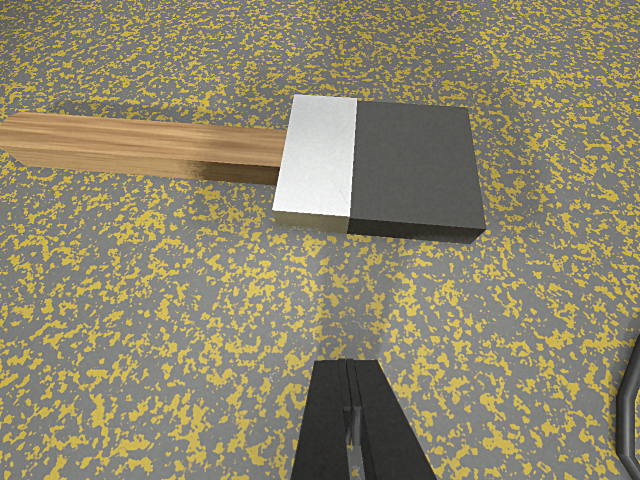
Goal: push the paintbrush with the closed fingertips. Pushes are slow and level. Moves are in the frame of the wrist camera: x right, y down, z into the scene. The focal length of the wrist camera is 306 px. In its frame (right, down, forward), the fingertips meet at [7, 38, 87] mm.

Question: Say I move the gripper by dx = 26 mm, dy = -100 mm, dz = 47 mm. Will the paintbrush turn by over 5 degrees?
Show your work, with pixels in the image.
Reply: The push goes from [345, 373] to [395, 99].
In the image, it goes mostly up.
The center of mass is at [289, 158].
The push's line passes right of the center of mass.
Pushing up, right of the center of mass, turns it counterclockwise.
Answer: Yes

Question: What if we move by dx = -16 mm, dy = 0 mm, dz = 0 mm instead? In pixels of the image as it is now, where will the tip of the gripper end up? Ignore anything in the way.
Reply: [290, 373]

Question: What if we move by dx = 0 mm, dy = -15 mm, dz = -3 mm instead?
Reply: [345, 323]
